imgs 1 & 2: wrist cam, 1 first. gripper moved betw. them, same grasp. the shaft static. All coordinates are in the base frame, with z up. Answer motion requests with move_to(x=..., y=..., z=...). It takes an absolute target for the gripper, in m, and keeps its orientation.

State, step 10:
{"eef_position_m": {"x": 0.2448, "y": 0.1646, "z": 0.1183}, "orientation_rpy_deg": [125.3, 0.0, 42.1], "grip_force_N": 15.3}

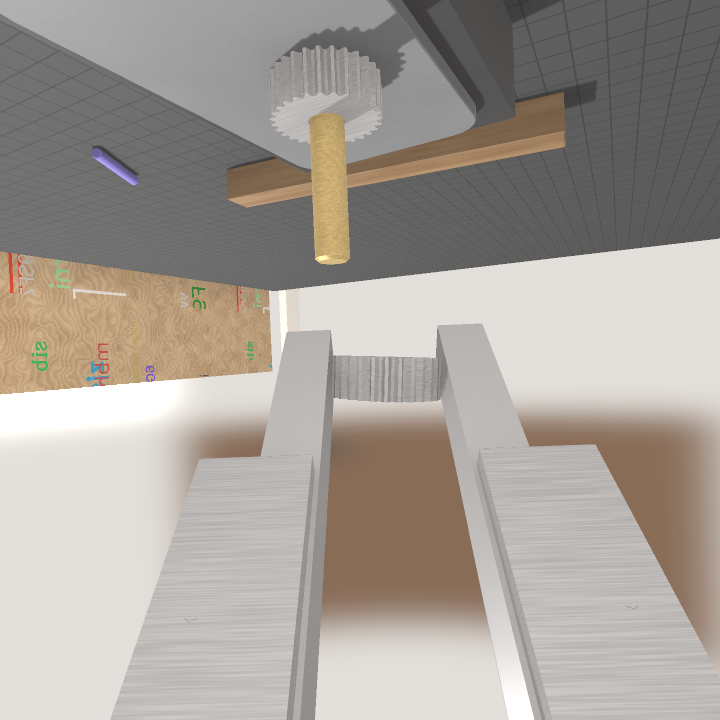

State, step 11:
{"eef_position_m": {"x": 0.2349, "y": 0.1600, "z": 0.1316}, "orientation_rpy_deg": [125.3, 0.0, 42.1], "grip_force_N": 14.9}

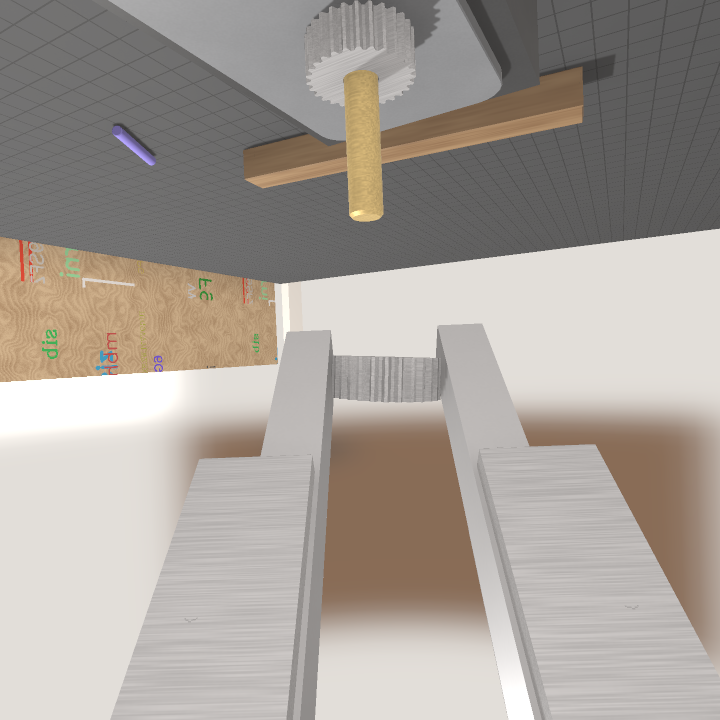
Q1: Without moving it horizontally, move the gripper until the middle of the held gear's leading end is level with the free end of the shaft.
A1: move_to(x=0.2349, y=0.1600, z=0.0897)

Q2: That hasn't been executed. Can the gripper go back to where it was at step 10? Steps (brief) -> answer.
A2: Now at {"x": 0.2349, "y": 0.1600, "z": 0.1316}
Move by {"x": 0.0099, "y": 0.0046, "z": -0.0133}
x: 0.2349 + 0.0099 = 0.2448
y: 0.1600 + 0.0046 = 0.1646
z: 0.1316 - 0.0133 = 0.1183
Answer: move_to(x=0.2448, y=0.1646, z=0.1183)
